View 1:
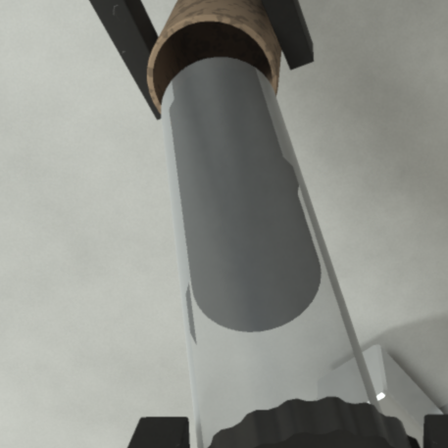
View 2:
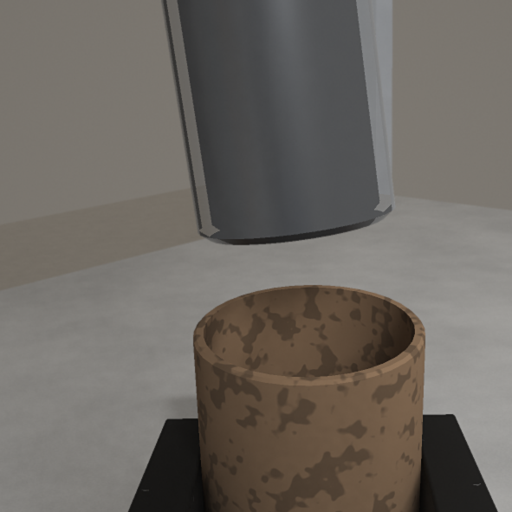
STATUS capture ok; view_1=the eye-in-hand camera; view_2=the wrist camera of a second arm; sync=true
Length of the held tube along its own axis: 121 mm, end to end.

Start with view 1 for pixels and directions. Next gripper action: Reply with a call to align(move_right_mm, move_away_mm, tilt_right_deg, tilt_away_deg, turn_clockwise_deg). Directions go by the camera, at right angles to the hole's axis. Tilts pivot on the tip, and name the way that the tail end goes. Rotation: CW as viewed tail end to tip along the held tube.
align(-3.2, -1.9, -11, -3, 0)
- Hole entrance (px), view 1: [212, 80]
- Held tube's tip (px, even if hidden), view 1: [219, 110]
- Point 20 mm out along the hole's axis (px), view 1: [204, 108]
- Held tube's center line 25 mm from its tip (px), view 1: [231, 163]
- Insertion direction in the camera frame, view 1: [-0.04, -0.45, 0.89]
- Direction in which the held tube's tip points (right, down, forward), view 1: [-0.20, -0.54, 0.82]
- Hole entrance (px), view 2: [309, 327]
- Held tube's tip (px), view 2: [297, 225]
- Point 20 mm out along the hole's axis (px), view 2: [307, 178]
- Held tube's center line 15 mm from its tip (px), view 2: [281, 108]
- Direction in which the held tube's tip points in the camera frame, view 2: [0.13, 0.97, 0.19]
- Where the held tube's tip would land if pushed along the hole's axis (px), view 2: [299, 316]
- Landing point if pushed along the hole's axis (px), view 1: [224, 91]
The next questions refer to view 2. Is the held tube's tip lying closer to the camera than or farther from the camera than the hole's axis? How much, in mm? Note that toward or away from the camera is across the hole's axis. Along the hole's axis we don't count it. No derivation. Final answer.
3.5 mm farther
